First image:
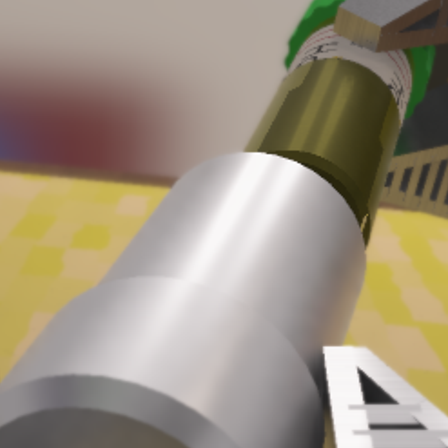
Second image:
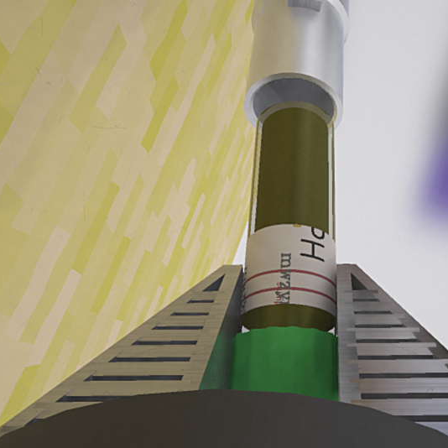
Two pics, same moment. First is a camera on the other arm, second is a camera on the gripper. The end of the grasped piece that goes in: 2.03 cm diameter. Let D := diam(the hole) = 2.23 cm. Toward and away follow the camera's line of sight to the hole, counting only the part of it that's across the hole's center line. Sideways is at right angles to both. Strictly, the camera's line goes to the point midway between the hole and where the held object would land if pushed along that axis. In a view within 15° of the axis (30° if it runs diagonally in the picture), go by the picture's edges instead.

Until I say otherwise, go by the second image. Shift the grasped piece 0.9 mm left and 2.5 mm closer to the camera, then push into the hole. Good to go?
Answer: No. That move goes the wrong way. Move the grasped piece 0.9 mm left and 2.5 mm farther from the camera. Then slide it straight in.
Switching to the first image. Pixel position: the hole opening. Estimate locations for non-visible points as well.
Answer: [258, 253]
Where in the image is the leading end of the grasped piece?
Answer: [291, 225]
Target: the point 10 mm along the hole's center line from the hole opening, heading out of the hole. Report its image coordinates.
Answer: [275, 220]
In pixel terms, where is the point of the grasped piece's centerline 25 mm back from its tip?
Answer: [323, 148]
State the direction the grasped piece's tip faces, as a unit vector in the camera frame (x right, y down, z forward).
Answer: [-0.22, 0.46, -0.86]
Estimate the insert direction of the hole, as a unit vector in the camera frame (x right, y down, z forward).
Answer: [-0.24, 0.43, -0.87]
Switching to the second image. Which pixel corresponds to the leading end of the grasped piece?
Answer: [295, 125]
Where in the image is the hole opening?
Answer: [293, 111]
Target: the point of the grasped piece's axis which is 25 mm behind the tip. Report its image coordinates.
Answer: [292, 206]
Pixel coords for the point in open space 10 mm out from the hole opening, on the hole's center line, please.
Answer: [291, 138]
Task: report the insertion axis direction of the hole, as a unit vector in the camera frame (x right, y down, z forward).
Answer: [0.02, -0.85, 0.52]
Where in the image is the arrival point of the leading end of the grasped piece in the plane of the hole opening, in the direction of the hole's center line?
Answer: [297, 104]
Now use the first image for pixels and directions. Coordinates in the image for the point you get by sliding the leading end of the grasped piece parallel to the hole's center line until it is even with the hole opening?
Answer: [278, 251]
